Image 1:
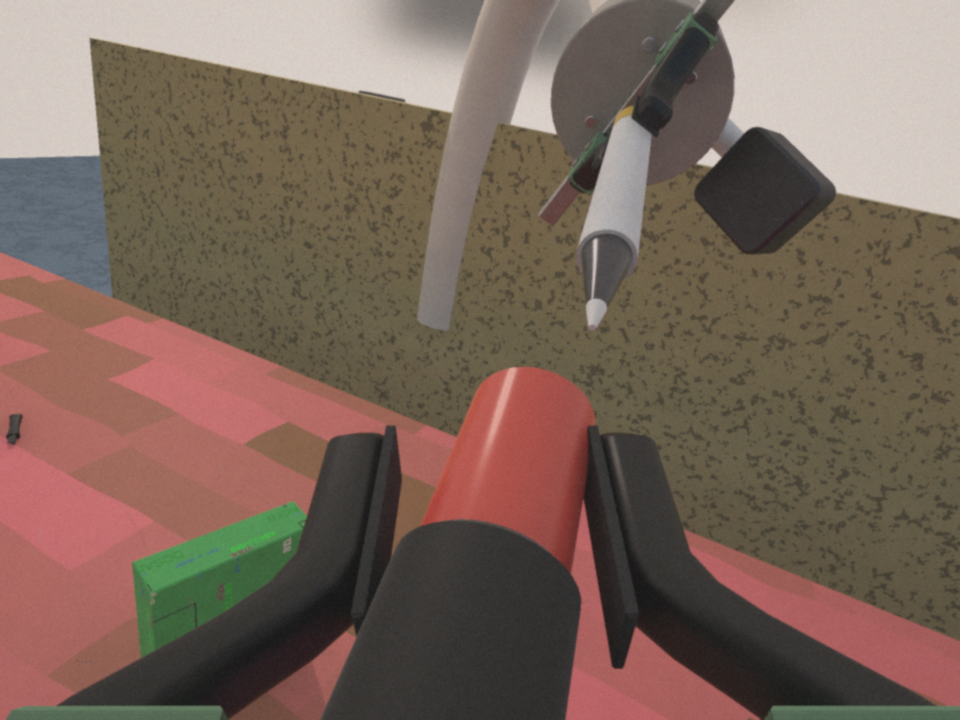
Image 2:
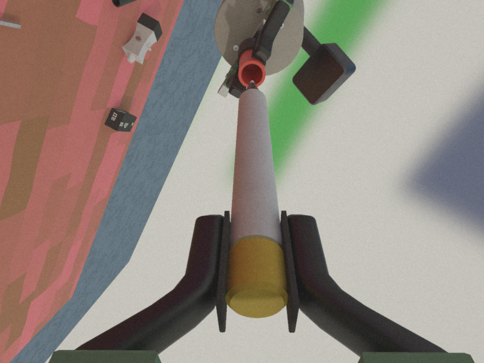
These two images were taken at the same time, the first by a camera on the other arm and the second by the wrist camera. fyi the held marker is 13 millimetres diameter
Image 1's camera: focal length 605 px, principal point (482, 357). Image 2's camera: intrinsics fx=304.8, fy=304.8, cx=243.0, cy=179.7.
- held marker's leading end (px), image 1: (592, 327)
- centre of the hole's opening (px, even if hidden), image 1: (532, 416)
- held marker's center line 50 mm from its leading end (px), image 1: (614, 216)
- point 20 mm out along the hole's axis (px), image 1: (555, 337)
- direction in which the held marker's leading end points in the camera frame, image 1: [-0.25, 0.58, -0.78]
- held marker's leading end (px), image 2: (252, 81)
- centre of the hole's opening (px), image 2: (251, 74)
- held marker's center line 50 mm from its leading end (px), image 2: (253, 124)
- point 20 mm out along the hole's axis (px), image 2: (252, 86)
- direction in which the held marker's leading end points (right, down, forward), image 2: [0.01, -0.61, 0.79]
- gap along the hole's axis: 29.7 mm
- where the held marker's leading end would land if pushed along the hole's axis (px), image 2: (251, 64)
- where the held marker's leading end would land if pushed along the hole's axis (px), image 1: (568, 441)
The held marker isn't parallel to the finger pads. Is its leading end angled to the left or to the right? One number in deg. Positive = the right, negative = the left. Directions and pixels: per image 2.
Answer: 0
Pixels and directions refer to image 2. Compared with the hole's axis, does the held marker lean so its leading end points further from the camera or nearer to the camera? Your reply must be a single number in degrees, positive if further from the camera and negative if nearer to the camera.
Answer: 0
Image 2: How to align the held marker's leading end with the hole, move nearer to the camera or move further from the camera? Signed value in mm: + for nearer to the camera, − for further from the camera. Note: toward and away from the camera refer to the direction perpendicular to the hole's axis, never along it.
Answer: -6.4
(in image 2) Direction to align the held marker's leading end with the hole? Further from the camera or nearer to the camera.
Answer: further
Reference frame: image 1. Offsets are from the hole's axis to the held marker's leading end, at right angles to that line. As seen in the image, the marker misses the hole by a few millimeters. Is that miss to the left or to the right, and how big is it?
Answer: To the right, 5.7 mm
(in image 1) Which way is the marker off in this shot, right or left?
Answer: It's off to the right.
